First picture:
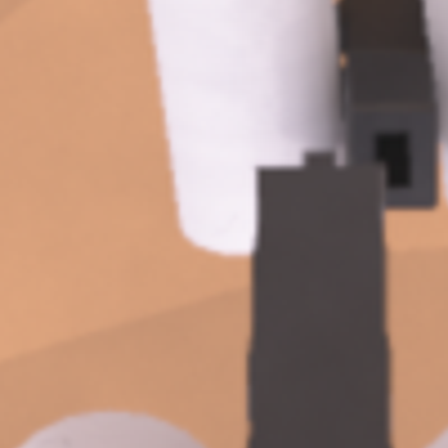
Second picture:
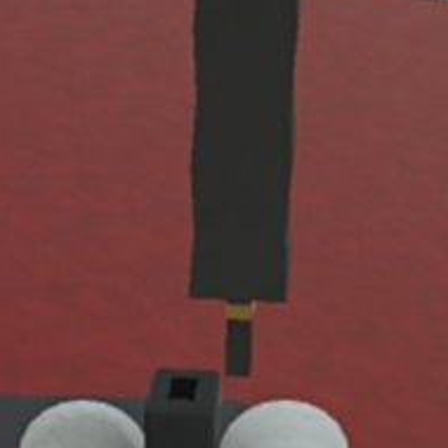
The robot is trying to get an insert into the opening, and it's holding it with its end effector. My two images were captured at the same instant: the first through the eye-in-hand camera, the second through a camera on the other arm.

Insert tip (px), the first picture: (320, 173)
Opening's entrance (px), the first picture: (392, 160)
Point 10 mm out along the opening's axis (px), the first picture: (398, 227)
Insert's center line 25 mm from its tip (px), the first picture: (320, 391)
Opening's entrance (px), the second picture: (183, 387)
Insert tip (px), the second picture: (238, 368)
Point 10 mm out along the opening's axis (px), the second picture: (183, 280)
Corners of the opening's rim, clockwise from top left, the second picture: (172, 376), (199, 377), (194, 400), (167, 398)
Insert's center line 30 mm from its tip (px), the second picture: (248, 13)
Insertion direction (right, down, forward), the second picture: [0.00, 0.93, 0.37]
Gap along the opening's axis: 2.2 mm
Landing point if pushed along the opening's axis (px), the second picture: (238, 391)
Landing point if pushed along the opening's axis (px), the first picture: (319, 159)
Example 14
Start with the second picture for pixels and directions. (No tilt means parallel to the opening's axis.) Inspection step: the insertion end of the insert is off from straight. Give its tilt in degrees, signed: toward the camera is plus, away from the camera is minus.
5°
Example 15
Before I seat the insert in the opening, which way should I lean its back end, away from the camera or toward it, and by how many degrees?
Toward the camera, by 5 degrees.
